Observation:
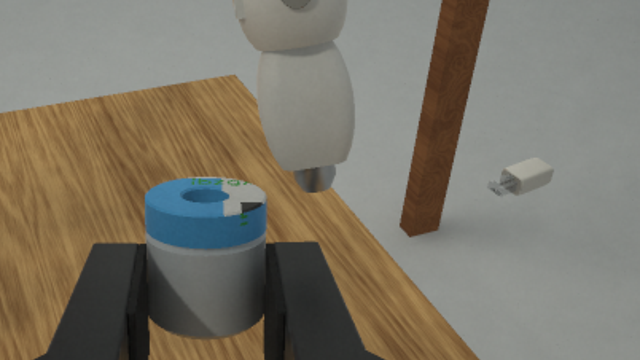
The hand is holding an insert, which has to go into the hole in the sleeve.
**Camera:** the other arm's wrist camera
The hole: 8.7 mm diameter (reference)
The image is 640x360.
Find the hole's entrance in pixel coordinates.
[205, 194]

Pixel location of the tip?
[316, 188]

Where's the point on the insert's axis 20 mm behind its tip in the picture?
[301, 78]

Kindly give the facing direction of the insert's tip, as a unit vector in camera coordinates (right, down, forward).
[0.16, 0.95, 0.26]

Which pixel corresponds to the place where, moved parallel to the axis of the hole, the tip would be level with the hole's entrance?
[316, 195]

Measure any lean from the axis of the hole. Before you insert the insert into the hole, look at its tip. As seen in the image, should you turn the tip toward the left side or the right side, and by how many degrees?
The left side, 9 degrees

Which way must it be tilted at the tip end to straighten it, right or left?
left
